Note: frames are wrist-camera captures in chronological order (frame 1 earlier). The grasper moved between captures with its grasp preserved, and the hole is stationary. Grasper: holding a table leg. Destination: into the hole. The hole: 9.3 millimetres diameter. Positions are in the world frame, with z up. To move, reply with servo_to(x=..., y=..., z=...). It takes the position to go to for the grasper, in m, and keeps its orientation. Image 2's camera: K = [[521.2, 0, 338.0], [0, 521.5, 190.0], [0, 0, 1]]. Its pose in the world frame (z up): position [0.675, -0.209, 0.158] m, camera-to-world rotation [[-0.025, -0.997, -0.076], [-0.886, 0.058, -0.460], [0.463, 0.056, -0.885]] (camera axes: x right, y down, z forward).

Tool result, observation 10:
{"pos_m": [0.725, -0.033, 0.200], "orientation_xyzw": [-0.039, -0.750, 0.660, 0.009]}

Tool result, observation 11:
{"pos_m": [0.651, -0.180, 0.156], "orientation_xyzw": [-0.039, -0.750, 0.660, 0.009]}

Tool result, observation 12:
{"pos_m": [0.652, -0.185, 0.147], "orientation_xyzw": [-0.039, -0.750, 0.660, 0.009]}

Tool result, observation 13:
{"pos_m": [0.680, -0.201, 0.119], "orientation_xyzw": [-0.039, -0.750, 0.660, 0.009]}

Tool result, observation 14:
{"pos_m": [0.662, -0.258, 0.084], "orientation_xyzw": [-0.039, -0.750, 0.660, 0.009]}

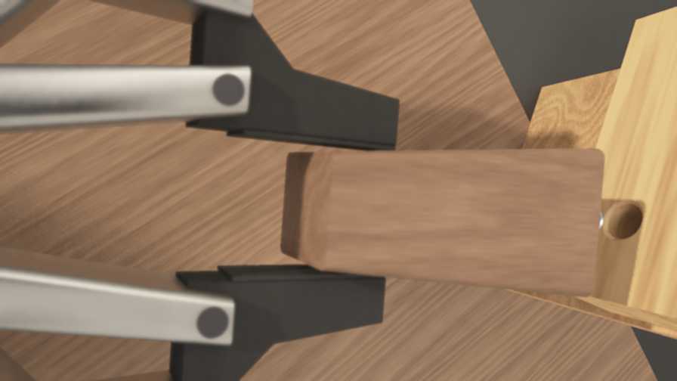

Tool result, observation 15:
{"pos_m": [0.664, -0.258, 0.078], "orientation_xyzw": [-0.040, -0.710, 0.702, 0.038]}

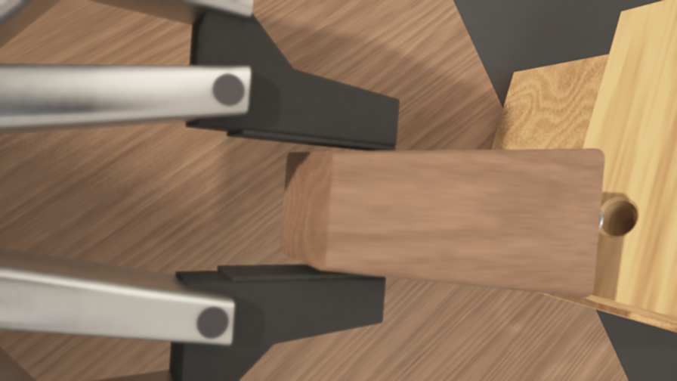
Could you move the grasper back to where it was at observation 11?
servo_to(x=0.651, y=-0.180, z=0.156)
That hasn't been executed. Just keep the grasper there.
servo_to(x=0.664, y=-0.258, z=0.078)
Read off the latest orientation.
[-0.040, -0.710, 0.702, 0.038]
